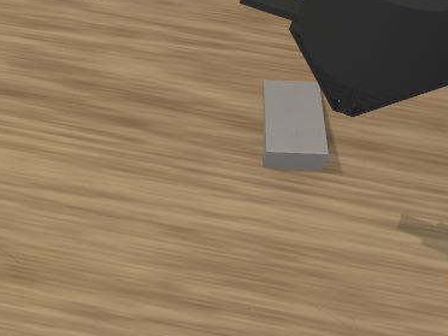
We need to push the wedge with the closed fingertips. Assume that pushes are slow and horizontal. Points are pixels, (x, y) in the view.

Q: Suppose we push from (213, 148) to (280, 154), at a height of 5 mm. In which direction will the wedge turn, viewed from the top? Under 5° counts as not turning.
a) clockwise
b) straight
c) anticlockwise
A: c
